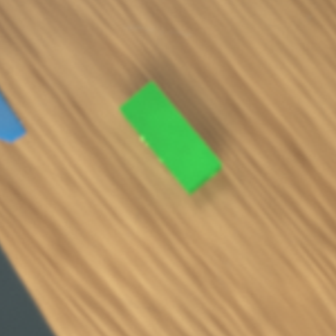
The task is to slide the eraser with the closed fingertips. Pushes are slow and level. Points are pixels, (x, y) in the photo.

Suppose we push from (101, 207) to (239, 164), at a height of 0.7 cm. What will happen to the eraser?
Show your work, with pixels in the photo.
In the photo, it goes mostly right.
The center of mass is at (171, 139).
The push's line passes below the center of mass.
Pushing right, below the center of mass, turns it counterclockwise.
Answer: It slides, and turns counterclockwise by about 45° (seen from above).
